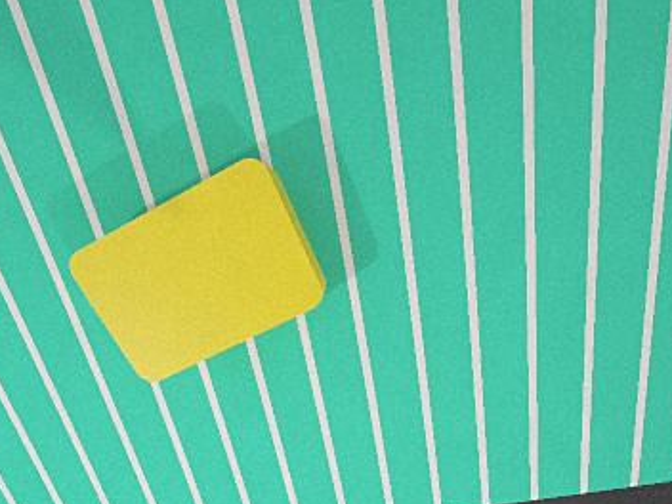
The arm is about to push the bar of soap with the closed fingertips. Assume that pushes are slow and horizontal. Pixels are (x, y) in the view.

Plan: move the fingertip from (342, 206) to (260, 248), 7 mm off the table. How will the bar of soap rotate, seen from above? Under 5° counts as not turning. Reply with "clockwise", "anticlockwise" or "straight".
straight
